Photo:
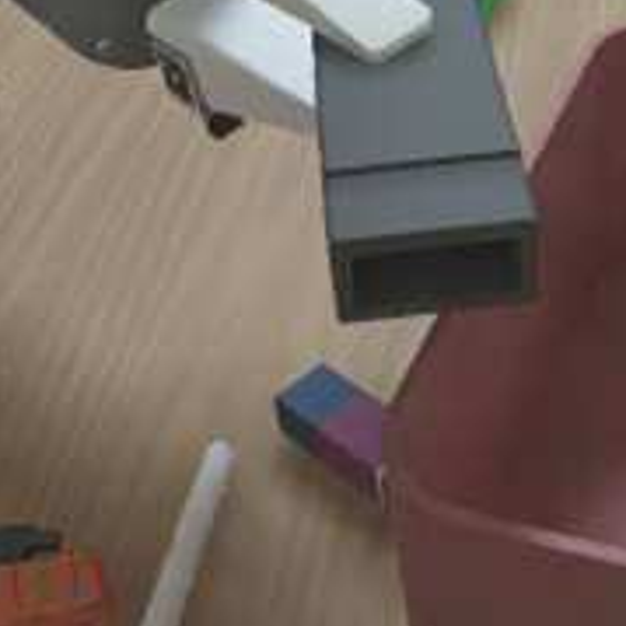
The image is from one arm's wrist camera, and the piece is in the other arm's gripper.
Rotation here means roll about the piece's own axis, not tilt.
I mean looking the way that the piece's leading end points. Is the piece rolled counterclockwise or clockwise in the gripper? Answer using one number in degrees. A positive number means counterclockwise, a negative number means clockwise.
6
